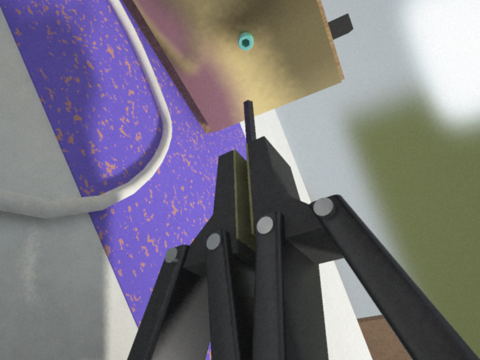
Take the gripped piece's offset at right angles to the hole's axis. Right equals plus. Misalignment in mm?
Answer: 1 mm
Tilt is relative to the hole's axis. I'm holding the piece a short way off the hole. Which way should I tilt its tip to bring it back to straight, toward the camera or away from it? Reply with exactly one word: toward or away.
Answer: away
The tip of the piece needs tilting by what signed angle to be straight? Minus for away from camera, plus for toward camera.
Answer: -12°
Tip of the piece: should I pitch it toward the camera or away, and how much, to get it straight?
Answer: Away, 12°
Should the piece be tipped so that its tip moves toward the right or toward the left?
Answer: Its tip should move toward the right.
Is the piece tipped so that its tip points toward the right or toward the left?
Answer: Its tip points toward the left.
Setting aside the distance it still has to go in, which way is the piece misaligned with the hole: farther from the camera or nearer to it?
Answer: Farther
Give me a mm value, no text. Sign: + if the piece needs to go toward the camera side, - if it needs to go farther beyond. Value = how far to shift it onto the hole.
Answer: 2
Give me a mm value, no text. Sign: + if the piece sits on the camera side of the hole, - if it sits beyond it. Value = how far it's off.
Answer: -2
